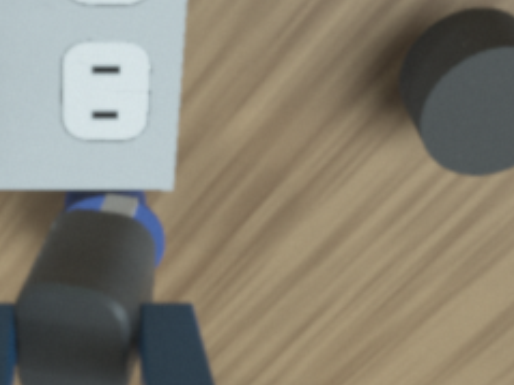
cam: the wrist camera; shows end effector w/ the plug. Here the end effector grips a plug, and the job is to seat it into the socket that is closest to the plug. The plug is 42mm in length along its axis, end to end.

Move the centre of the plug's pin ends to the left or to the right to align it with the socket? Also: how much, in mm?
left, 2.3 mm
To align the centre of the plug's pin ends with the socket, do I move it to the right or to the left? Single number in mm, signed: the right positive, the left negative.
-2.3
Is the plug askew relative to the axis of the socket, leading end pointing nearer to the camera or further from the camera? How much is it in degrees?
further, 1 degree
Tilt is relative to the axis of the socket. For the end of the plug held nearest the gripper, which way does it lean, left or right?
left
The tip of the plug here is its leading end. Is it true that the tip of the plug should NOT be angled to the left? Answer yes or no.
no
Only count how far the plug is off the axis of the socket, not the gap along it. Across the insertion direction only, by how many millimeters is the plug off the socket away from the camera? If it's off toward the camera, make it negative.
-4.0 mm
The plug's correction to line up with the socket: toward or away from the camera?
Away
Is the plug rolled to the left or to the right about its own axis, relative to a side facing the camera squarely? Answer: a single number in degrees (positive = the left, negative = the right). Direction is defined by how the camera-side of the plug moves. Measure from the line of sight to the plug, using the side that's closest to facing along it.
16
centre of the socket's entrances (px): (105, 92)
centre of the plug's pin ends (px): (121, 224)
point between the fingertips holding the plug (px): (77, 327)
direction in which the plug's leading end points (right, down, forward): [0.23, -0.62, 0.75]
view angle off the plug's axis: 36 degrees
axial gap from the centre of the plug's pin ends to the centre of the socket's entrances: 64.6 mm
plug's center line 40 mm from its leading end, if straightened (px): (128, 355)
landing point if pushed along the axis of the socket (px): (113, 77)
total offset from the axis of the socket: 4.6 mm
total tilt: 14 degrees
